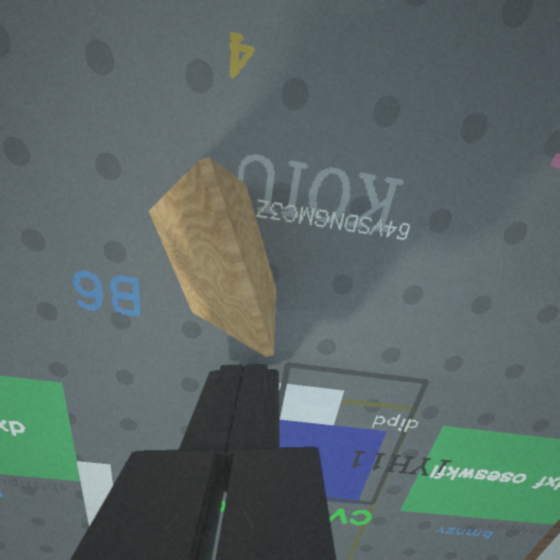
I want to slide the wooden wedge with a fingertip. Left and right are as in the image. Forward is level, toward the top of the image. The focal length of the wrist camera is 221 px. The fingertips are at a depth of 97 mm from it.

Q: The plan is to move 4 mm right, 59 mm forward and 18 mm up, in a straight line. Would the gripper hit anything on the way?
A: Yes
